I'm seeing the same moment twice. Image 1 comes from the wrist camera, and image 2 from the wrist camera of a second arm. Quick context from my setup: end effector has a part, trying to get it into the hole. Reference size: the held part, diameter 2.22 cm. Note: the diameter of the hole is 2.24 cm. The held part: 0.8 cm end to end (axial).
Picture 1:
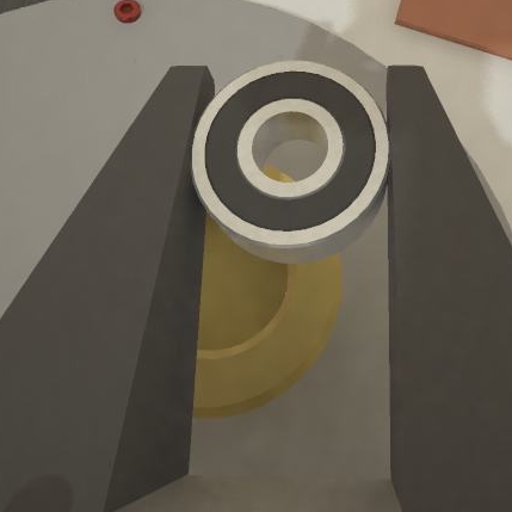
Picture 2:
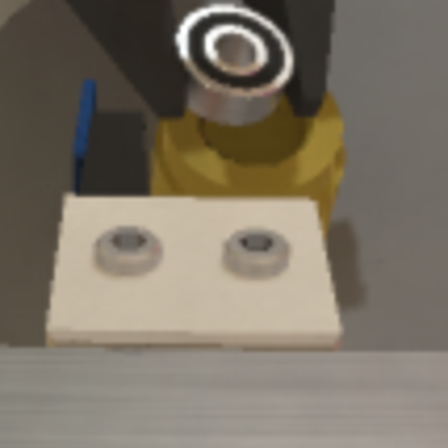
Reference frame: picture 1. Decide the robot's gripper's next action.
Tilt the part's rear end 9° right, pivoting on its leading end. Move the part 10.6 mm left and 8.4 mm toward the bottom of the picture. Then push it straight in.
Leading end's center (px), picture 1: [297, 171]
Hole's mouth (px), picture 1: [216, 270]
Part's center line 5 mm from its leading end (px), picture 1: [293, 156]
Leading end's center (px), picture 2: [224, 78]
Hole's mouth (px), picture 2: [254, 119]
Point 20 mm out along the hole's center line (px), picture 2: [265, 55]
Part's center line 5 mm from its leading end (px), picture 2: [231, 61]
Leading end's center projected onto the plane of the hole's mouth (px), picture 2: [214, 157]
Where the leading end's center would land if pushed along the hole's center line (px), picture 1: [288, 217]
